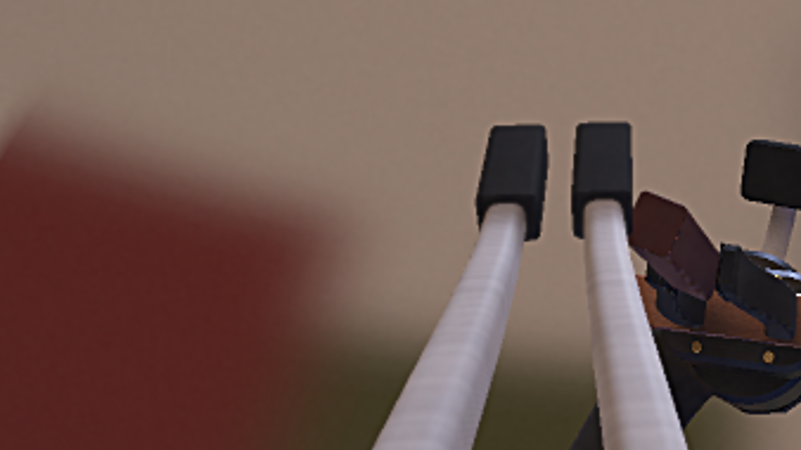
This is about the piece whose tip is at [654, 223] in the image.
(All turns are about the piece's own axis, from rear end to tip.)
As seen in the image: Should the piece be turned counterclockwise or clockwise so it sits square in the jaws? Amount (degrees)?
counterclockwise, 16 degrees
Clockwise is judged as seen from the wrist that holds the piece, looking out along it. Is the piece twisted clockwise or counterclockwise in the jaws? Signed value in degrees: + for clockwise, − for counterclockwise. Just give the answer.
-16
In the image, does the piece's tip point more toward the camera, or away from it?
toward
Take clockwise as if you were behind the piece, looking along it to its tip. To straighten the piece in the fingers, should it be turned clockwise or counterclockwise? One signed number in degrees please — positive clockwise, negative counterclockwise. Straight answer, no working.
16
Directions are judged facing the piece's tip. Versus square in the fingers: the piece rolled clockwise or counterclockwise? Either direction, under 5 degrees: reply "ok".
clockwise
